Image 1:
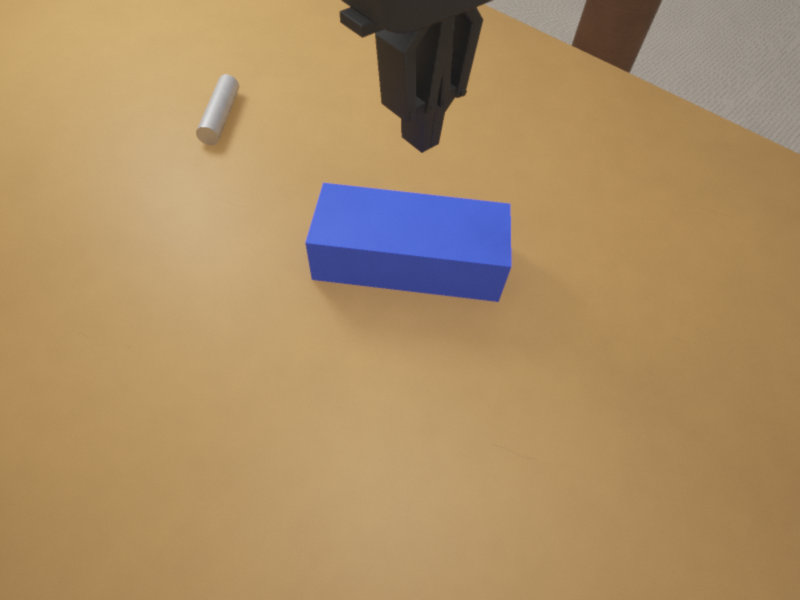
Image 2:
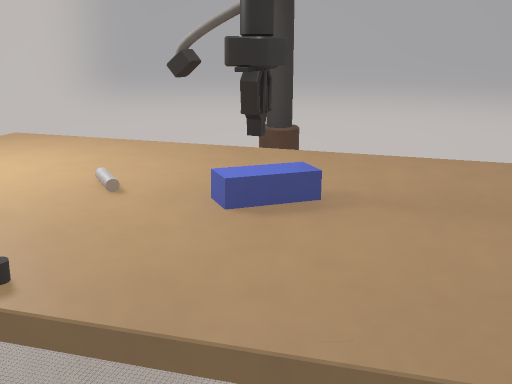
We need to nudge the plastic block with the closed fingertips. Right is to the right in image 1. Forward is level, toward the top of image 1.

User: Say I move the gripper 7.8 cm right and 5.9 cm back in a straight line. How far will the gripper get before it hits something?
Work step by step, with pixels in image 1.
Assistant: Path of the gripper's tip: (420, 140) to (553, 208)
Height above the table: 8.1 cm to 8.1 cm
Nothing is in the way.
Answer: All the way
